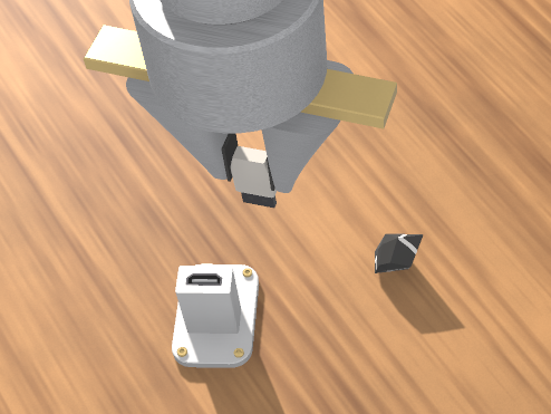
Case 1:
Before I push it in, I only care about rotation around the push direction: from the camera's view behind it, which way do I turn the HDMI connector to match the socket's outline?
Counterclockwise

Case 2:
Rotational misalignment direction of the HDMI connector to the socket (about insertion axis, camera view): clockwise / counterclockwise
clockwise

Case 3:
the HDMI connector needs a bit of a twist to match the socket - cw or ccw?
ccw

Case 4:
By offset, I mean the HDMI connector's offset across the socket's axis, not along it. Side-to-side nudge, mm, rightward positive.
-30 mm

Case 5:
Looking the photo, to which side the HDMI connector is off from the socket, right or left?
Right

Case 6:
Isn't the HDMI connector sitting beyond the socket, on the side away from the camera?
Yes

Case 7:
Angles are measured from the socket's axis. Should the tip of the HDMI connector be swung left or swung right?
It should be swung left.

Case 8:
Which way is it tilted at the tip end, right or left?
right

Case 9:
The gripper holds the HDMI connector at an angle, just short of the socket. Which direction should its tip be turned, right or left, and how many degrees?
Left, 2 degrees
